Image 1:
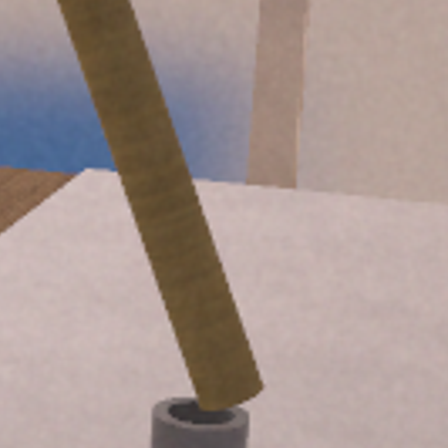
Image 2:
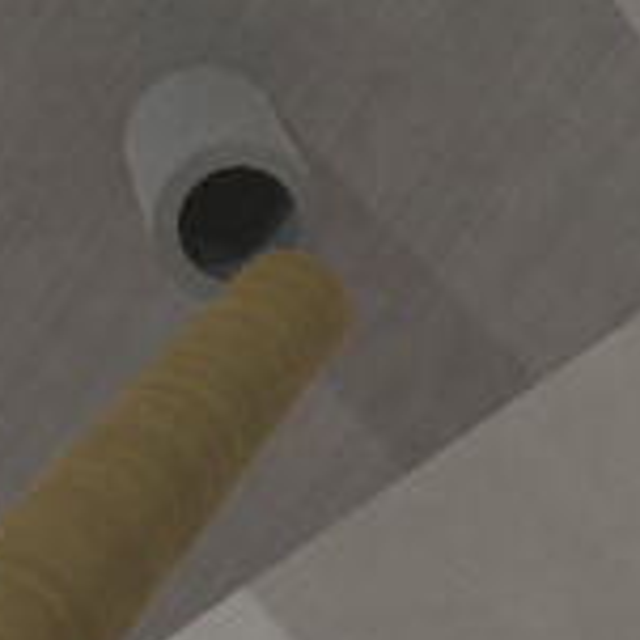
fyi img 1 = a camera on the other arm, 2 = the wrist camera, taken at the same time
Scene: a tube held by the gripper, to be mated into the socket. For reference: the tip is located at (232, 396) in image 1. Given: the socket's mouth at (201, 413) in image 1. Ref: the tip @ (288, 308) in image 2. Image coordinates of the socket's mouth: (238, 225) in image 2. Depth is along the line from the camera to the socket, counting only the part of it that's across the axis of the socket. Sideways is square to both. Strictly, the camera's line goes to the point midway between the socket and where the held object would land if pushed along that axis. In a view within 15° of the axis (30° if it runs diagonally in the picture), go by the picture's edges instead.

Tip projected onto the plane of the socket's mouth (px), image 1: (229, 426)
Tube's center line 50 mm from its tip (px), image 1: (120, 78)
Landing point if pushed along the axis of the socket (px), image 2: (279, 288)

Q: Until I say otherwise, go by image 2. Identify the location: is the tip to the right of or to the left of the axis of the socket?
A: Right

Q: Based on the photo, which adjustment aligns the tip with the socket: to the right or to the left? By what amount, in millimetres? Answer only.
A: Left, 1 mm

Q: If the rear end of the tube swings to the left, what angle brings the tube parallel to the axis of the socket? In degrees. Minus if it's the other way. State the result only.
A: -18

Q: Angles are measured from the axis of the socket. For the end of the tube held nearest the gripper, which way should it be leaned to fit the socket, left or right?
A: right
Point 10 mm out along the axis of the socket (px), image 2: (256, 265)
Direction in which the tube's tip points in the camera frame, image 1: [0.33, 0.94, 0.11]

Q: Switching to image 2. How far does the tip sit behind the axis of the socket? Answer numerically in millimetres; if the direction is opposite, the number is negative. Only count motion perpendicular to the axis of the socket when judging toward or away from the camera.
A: 7

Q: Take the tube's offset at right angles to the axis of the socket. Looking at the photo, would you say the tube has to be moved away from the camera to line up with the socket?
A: No
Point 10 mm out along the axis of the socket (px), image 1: (205, 349)
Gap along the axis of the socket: 5 mm

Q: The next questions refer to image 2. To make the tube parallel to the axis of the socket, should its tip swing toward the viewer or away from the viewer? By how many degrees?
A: Toward, 14°

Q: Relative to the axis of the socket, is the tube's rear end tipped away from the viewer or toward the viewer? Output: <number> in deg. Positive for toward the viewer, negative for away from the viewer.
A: 14

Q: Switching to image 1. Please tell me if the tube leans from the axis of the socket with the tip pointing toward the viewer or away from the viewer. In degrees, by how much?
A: Toward, 1°

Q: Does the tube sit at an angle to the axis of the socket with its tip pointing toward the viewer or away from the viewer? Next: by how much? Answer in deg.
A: Toward, 1°
